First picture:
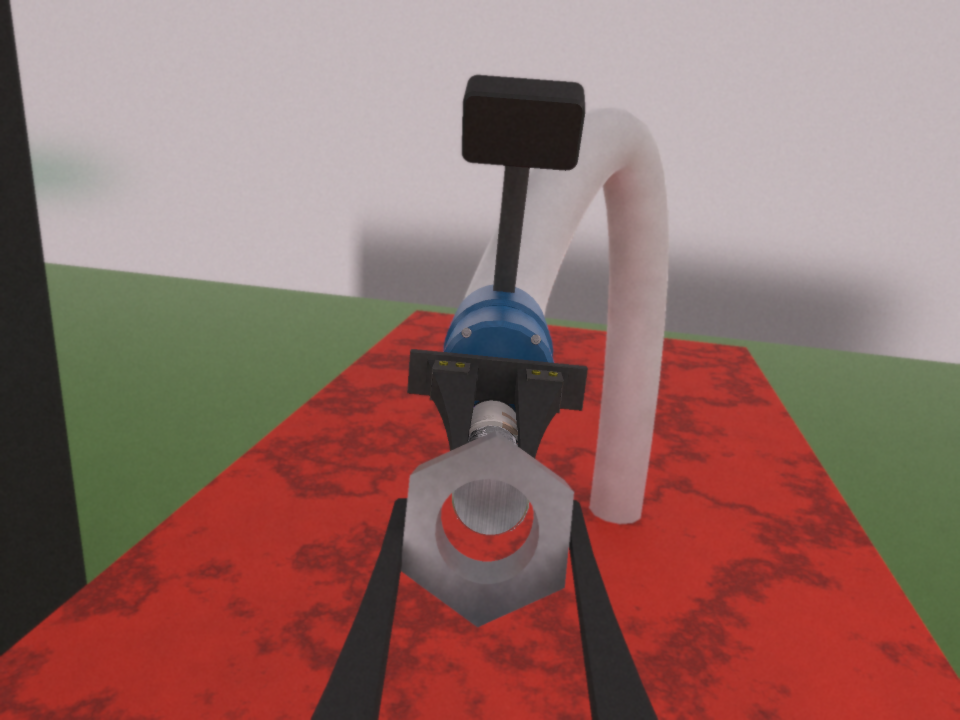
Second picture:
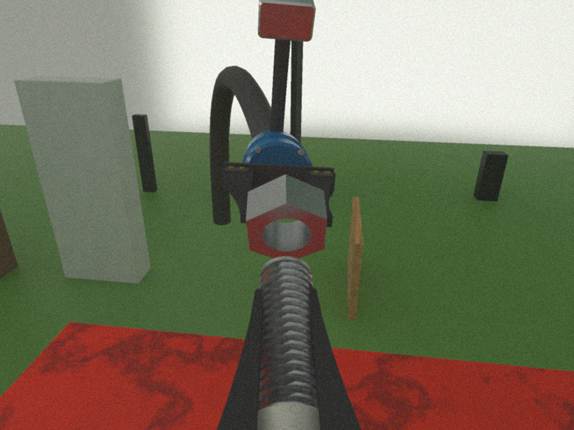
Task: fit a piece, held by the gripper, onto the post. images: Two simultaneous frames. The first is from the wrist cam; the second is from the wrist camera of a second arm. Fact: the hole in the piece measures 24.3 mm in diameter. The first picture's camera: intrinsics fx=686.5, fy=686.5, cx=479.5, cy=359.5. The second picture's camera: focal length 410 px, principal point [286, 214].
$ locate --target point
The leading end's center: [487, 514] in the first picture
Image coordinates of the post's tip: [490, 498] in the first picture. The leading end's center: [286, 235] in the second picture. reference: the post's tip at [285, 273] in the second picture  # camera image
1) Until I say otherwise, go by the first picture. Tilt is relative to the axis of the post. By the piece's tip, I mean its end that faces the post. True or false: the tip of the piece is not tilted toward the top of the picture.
True

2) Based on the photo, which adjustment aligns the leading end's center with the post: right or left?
right

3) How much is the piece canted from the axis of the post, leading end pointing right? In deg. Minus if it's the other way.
0

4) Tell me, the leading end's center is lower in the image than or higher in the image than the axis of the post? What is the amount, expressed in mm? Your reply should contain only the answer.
higher, 2 mm

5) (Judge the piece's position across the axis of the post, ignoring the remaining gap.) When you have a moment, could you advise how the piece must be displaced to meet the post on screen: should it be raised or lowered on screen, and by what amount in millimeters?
Lowered, 2 mm
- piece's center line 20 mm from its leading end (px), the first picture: [487, 531]
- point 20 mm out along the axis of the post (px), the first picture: [489, 518]
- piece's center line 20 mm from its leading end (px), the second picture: [286, 207]
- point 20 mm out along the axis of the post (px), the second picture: [285, 242]
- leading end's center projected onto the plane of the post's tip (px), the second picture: [287, 270]
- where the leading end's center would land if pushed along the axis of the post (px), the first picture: [488, 492]
